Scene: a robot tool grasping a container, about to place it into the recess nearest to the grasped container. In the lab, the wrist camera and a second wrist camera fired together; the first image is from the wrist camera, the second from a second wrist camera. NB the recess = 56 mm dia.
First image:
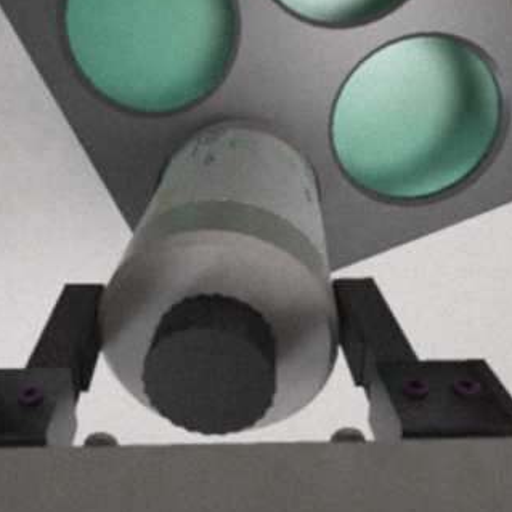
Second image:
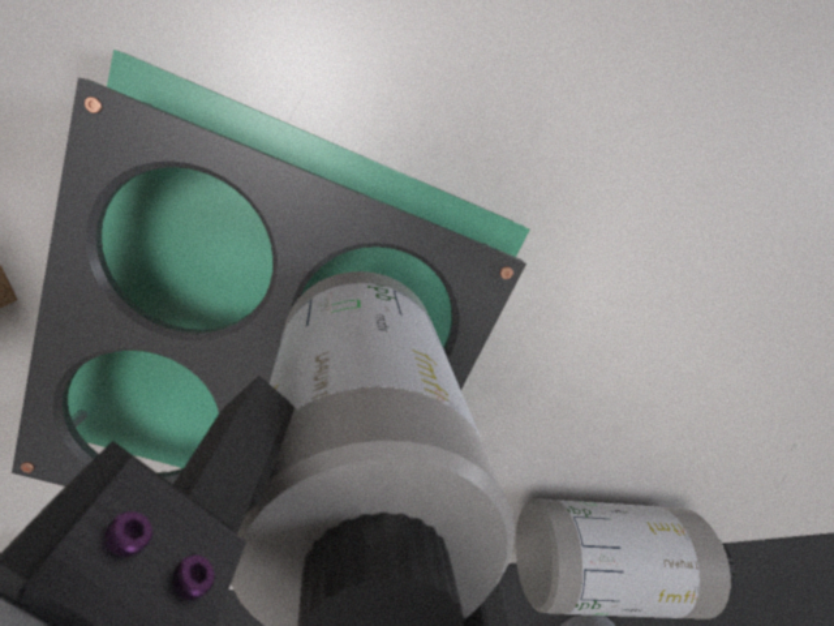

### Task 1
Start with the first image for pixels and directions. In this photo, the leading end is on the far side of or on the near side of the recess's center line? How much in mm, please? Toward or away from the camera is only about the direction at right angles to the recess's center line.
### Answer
near side, 6 mm

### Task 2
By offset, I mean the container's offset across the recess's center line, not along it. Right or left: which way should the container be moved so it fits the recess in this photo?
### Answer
left

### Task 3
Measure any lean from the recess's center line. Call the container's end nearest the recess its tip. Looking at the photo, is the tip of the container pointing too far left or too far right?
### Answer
It's pointing too far right.

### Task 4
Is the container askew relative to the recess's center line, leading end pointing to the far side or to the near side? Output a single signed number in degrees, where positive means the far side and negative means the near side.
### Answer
-1.1
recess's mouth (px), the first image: [236, 203]
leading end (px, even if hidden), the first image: [240, 190]
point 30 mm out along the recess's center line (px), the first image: [236, 238]
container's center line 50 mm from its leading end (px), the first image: [229, 257]
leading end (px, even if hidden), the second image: [359, 339]
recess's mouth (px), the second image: [375, 325]
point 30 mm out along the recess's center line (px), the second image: [376, 365]
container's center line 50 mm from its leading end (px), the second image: [366, 428]
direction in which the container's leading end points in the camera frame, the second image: [-0.13, -0.39, 0.91]
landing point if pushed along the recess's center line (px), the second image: [359, 334]
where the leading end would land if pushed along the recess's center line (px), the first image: [240, 186]

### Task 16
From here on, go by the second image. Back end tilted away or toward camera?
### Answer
away

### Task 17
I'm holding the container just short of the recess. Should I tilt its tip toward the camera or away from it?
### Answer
Away from the camera.

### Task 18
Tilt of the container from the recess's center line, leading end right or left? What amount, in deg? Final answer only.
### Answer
left, 3.5°

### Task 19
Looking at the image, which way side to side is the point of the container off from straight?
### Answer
Left
